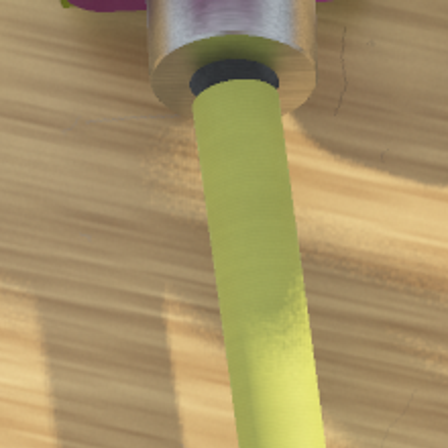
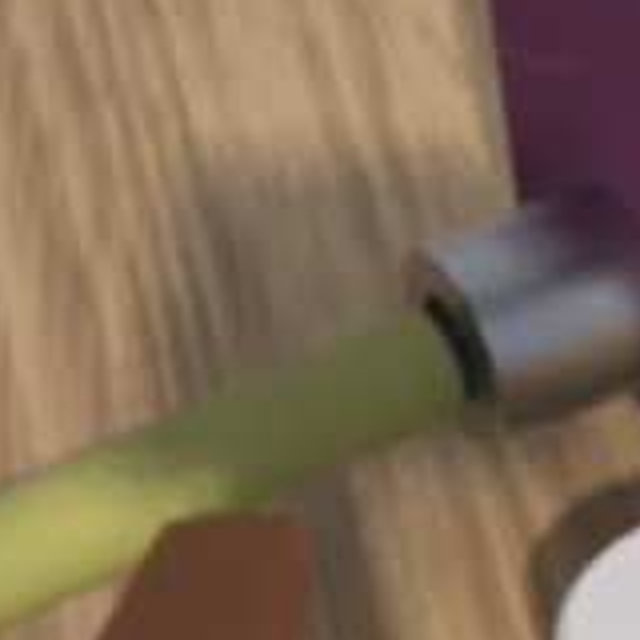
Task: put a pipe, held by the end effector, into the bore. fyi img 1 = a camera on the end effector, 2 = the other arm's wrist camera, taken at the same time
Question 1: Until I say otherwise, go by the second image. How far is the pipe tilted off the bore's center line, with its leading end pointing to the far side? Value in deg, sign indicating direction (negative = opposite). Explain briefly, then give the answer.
If it were straight, the pipe would be seen about 74° from end-on
It's seen about 70° from end-on
Its tail end leans 74 - 70 = 4° to the near side, so its leading end points to the far side
So: 4
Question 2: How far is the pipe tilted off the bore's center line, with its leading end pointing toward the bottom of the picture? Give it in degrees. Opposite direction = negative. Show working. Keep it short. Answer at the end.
Leading end at (433, 363)
50 mm back along its center line: (39, 541)
If it were straight, that would be at (24, 517)
The difference has a component of 27.9 px toward the bottom of the picture
At about 9.03 px/mm, that's 27.9 / 9.03 = 3.1 mm
Its tail end leans asin(3.1 / 50) = 4° that way, so its leading end points toward the top of the picture
So: -4
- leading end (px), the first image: (235, 103)
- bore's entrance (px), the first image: (234, 85)
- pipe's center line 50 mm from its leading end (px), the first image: (276, 408)
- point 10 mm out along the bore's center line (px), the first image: (237, 147)
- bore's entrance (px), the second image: (450, 348)
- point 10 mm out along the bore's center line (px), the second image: (374, 376)
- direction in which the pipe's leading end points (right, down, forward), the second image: [0.77, -0.39, 0.51]
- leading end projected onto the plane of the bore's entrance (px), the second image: (451, 356)
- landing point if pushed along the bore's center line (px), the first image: (235, 88)
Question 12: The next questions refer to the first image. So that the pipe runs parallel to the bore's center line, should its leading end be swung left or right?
right
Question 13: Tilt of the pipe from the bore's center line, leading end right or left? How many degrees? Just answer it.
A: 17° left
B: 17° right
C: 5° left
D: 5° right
C
